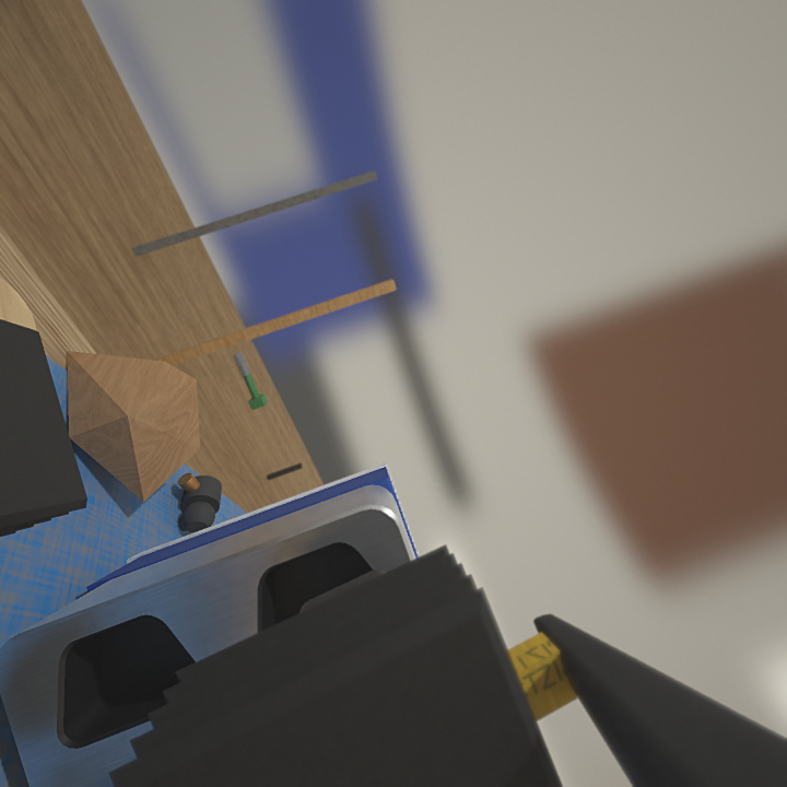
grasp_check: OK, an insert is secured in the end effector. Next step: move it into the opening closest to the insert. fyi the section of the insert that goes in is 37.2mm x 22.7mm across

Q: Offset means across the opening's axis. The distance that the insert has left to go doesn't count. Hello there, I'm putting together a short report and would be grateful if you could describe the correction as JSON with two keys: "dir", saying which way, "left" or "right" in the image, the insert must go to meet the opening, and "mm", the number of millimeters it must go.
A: {"dir": "left", "mm": 11}
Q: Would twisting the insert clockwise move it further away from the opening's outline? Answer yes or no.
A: No
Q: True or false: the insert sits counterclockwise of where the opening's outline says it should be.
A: True.
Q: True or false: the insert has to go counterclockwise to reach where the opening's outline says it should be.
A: False.
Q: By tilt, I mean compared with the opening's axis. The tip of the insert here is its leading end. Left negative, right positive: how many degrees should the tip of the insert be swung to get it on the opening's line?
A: 5°
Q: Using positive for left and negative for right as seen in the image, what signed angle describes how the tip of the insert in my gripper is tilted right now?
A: 5°
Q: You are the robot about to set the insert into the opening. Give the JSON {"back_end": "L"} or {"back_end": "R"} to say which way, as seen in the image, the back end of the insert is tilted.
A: {"back_end": "R"}
